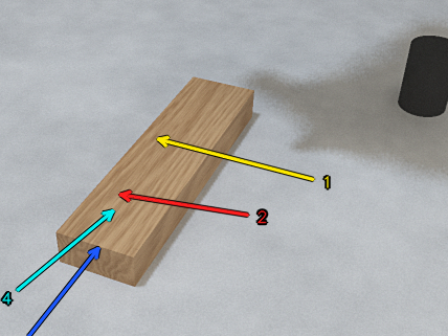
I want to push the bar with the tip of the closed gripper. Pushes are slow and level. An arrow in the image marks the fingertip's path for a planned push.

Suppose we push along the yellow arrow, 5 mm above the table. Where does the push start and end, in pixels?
From [312, 179] to [158, 139]

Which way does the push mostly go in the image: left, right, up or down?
left

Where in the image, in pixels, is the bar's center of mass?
[168, 166]

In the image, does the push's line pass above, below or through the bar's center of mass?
Above it

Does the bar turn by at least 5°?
Yes
